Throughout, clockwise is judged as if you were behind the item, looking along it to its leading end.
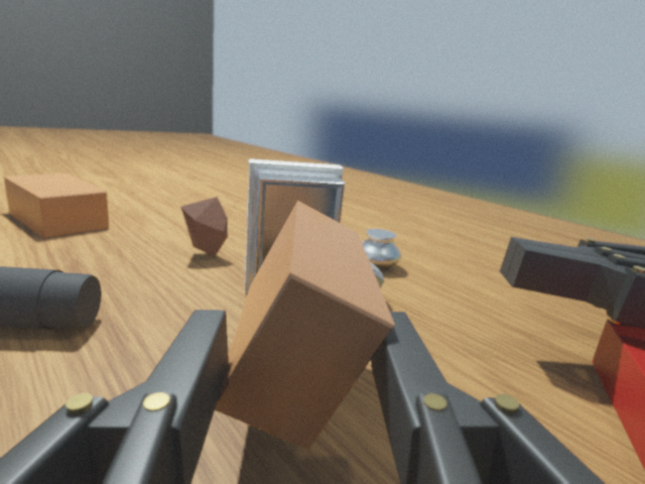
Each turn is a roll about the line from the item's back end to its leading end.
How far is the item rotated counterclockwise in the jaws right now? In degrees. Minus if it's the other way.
-28

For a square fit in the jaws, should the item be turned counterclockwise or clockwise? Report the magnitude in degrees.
Counterclockwise, 28°
